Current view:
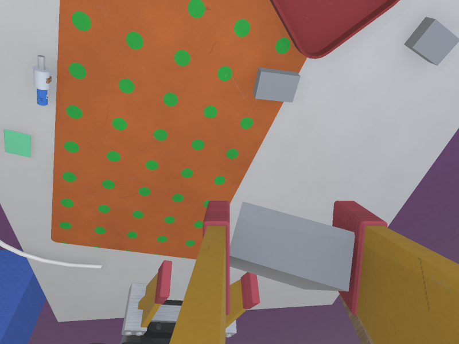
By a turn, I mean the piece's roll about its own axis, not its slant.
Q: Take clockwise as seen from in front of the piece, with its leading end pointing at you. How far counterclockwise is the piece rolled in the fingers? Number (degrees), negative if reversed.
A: +16
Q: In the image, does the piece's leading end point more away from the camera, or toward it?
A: away
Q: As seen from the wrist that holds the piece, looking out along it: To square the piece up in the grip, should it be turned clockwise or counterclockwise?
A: counterclockwise
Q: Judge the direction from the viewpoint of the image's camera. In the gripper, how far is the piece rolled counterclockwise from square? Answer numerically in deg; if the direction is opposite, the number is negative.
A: -16
